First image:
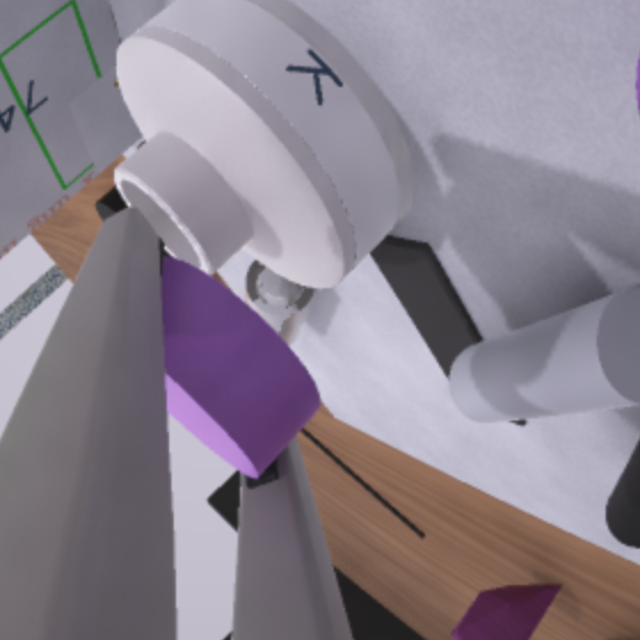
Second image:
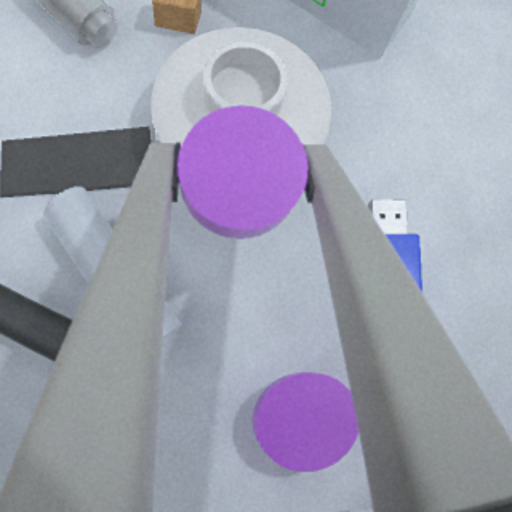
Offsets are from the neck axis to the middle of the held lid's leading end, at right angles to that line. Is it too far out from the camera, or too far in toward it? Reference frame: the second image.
Too far in toward the camera, 34.6 mm.
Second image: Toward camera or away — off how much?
34.6 mm toward the camera.
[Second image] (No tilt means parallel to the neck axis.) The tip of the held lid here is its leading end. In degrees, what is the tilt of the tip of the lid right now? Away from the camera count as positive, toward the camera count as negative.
+4°
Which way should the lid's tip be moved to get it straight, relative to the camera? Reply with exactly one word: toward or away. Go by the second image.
toward
